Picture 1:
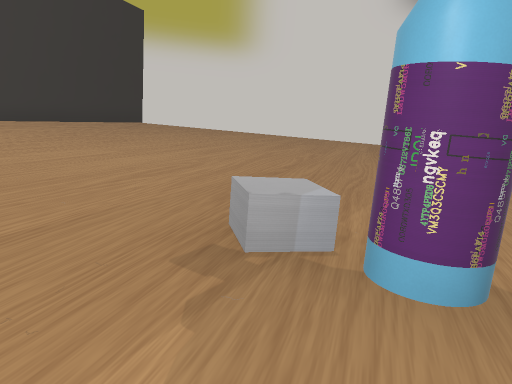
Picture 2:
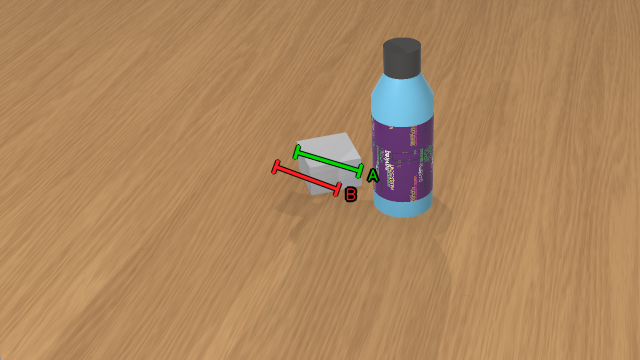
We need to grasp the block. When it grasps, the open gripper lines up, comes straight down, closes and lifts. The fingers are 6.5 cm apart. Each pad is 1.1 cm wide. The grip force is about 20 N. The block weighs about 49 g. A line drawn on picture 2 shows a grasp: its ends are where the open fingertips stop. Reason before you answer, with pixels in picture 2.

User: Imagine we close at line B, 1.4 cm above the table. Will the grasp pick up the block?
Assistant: Open fingertips: (275, 166) and (337, 189)
Way in: clear.
The fingers overlap it by 1.3 cm from their tips.
They meet a corner or a slope.
That's too steep for friction to hold.
Answer: No.
